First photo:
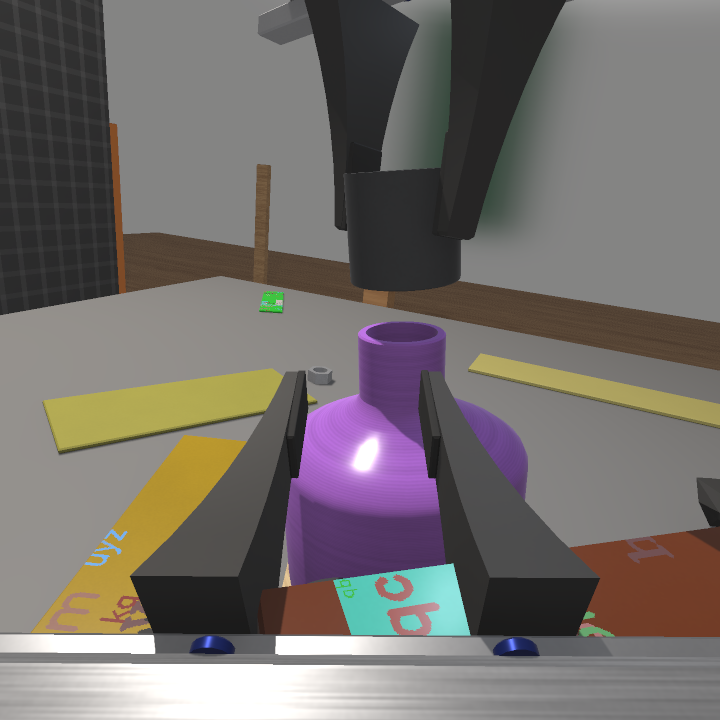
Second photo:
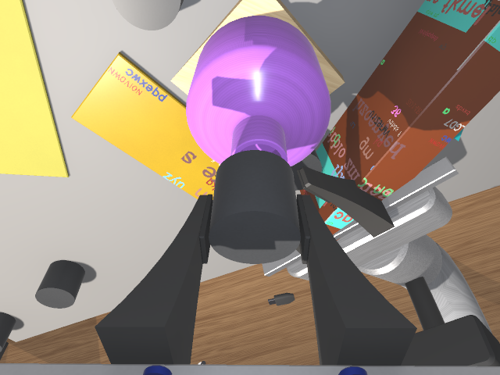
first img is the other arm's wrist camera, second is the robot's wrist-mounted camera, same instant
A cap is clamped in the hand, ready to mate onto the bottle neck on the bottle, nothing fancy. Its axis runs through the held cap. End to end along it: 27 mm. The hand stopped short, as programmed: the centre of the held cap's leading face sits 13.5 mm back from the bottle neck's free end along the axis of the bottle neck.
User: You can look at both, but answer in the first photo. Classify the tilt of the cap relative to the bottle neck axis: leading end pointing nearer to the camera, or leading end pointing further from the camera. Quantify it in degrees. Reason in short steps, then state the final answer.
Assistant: If it were straight, the cap would be seen about 80° from end-on
It's seen about 78° from end-on
Its rear end leans 80 - 78 = 2° nearer to the camera, so its leading end points further from the camera
Answer: further, 2°
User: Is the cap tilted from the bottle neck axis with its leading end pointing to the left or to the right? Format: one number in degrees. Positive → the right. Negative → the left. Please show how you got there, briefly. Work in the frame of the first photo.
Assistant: Leading end at (405, 279)
20 mm back along its center line: (402, 200)
If it were straight, that would be at (405, 200)
The difference has a component of 2.6 px to the left
At about 3.98 px/mm, that's 2.6 / 3.98 = 0.7 mm
Its rear end leans asin(0.7 / 20) = 2° that way, so its leading end points to the right
Answer: 2
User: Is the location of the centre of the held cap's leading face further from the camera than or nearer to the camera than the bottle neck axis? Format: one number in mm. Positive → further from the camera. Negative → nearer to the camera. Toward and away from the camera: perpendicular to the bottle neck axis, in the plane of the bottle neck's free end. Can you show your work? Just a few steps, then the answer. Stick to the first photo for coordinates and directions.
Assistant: The first photo: leading end at (405, 279), bottle neck at (401, 331)
The second photo: leading end at (254, 179), bottle neck at (259, 163)
Let g be the gap along the axis, d the offset away from the first photo's camera, and s the offset to the right in the first photo
s ≈ 0.8 mm
In the first photo it looks 13.9 mm out along the axis: 0.96 g + 0.27 d = 13.9
In the second photo it looks 6.0 mm out along the axis: 0.63 g - 0.6 d - 0.49 s = 6.0
Solving: g = 13.5 mm, d = 3.5 mm
Answer: 3.5
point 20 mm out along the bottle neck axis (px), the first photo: (402, 256)
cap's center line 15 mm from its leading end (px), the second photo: (254, 210)
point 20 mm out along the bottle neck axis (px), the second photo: (259, 198)
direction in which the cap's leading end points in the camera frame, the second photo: [0.01, -0.72, 0.69]
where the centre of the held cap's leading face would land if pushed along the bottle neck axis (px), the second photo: (254, 156)
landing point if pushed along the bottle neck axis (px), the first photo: (404, 328)
